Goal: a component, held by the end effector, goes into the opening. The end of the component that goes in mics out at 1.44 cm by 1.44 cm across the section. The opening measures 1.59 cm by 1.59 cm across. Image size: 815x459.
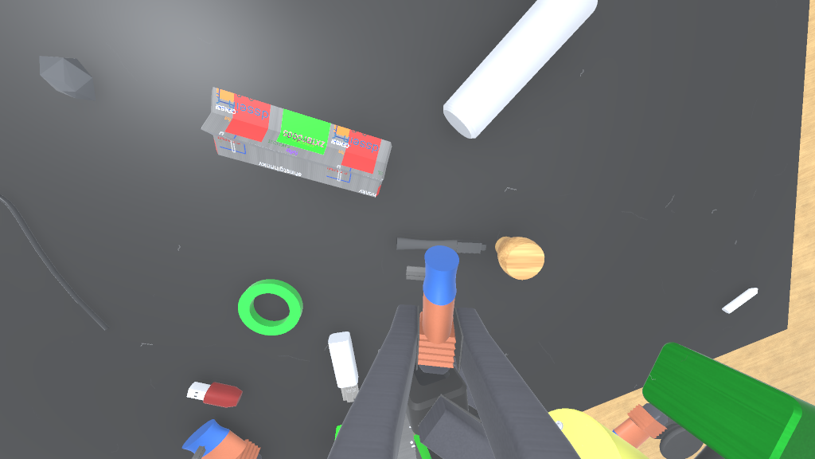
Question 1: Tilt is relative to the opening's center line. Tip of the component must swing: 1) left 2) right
2
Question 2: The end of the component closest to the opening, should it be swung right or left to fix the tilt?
It should be swung right.
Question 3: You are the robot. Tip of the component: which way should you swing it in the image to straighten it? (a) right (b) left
a
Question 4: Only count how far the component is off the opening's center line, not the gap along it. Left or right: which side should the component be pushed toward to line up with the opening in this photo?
left
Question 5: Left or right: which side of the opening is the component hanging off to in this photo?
right
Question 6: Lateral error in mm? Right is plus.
2 mm
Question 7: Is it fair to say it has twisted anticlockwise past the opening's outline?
No
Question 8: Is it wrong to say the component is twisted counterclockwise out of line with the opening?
Yes
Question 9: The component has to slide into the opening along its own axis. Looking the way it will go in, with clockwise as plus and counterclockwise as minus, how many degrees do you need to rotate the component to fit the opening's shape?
-22.8°
